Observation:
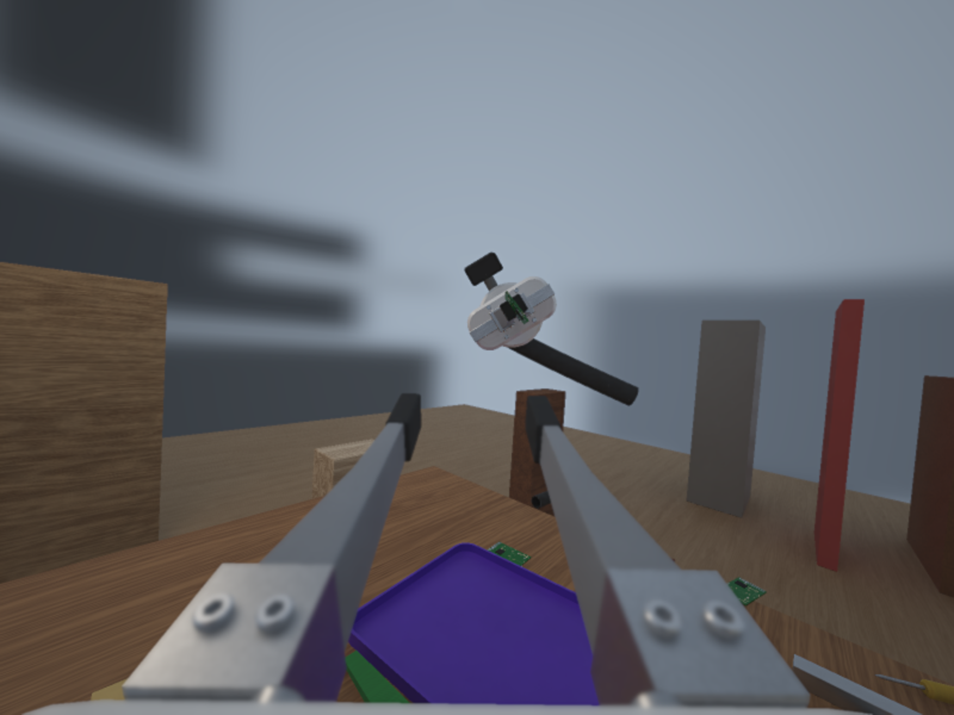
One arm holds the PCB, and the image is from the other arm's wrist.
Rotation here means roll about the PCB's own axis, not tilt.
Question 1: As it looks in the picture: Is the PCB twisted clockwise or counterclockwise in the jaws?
Counterclockwise
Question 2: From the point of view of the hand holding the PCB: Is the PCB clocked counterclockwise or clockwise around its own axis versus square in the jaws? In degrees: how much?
6° clockwise
